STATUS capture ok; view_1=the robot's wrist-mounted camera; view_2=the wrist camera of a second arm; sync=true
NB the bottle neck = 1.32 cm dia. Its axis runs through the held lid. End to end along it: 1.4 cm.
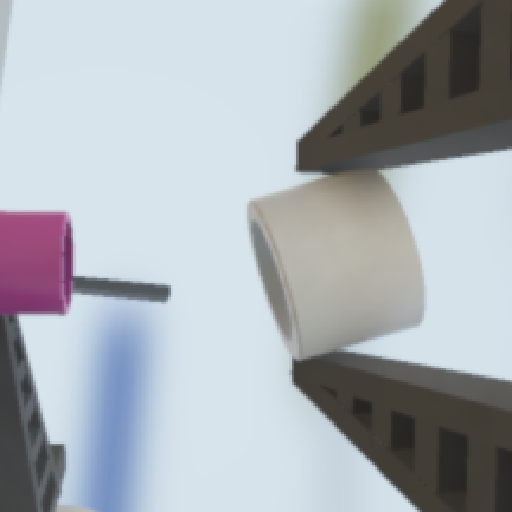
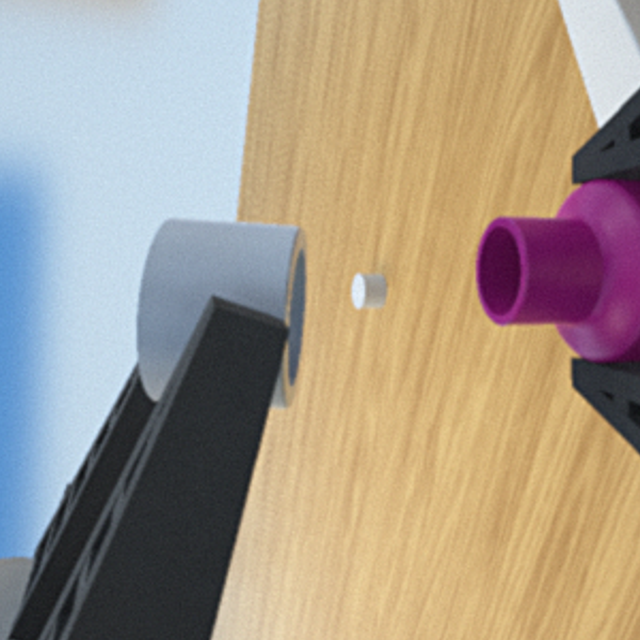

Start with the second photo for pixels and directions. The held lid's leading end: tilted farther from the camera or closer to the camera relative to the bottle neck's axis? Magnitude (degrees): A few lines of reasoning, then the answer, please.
If it were straight, the held lid would be seen about 80° from end-on
It's seen about 96° from end-on
Its back end leans 96 - 80 = 16° farther from the camera, so its leading end points closer to the camera
=> 16° closer
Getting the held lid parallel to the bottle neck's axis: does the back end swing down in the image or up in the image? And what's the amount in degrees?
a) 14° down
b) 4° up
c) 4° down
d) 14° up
c
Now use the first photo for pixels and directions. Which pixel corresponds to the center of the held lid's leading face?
(270, 280)
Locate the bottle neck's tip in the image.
(68, 263)
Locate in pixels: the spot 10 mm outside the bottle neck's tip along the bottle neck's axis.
(148, 264)
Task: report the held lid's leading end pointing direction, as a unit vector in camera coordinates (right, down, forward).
[-0.96, 0.28, 0.08]
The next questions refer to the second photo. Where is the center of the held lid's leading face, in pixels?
(297, 317)
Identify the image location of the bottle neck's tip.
(498, 271)
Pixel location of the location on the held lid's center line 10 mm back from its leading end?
(204, 311)
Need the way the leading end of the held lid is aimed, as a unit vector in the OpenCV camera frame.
[1.00, 0.07, 0.02]
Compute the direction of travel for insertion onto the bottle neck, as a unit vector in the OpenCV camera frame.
[0.95, 0.00, 0.31]
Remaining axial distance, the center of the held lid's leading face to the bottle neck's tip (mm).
24.4 mm
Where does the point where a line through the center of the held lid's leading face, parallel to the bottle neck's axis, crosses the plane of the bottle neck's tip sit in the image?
(500, 312)
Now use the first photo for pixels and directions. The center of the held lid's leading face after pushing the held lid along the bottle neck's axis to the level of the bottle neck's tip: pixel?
(63, 277)
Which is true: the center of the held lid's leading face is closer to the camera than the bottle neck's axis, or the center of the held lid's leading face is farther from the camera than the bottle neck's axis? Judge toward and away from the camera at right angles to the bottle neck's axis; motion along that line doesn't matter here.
closer
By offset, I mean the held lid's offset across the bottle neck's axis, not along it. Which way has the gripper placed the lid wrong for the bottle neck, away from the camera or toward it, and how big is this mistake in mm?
Toward the camera, 4.7 mm.
